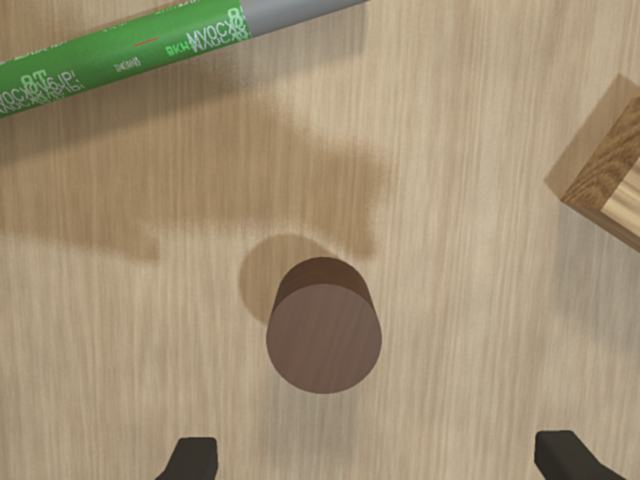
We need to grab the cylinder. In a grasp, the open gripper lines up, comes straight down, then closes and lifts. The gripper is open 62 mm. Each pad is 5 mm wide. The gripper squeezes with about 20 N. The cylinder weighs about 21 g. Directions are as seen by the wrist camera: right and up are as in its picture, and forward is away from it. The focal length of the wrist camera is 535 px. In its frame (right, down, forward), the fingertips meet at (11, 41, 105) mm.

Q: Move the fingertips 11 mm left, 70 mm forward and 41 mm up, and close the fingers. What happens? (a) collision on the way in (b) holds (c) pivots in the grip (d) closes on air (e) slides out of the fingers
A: d

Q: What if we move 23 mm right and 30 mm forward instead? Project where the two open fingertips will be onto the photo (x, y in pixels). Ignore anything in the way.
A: (331, 405) and (577, 401)

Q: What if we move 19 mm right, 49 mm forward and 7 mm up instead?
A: (315, 361) and (530, 357)

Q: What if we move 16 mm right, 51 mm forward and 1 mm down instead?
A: (304, 388) and (516, 384)

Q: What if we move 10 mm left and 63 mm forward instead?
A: (223, 372) and (420, 369)

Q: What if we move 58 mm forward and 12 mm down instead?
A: (254, 415) and (457, 411)
